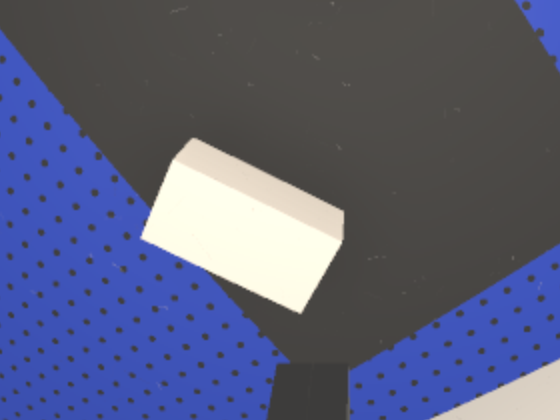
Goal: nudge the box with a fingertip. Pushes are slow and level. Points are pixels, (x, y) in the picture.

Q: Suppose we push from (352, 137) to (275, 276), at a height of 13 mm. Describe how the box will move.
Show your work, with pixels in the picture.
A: In the picture, it goes mostly down.
The center of mass is at (245, 224). Projected to the push's height, it's at (246, 219).
The push's line passes right of the center of mass.
Pushing down, right of the center of mass, turns it clockwise.
Answer: It slides, and turns clockwise by about 50° (seen from above).
